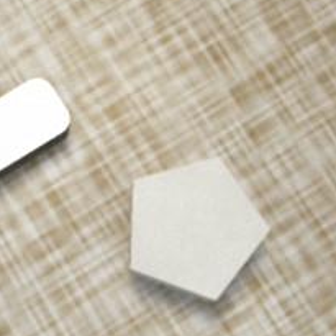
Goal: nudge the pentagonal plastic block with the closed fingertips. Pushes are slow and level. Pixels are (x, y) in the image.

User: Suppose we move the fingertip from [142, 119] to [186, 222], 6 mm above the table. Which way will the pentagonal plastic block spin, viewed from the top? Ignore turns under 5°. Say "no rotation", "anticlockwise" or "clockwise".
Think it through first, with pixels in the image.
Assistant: In the image, it goes mostly down.
The center of mass is at [190, 229].
The push's line passes through the center of mass.
Pushing down, through the center of mass, slides it with almost no turn.
Answer: no rotation
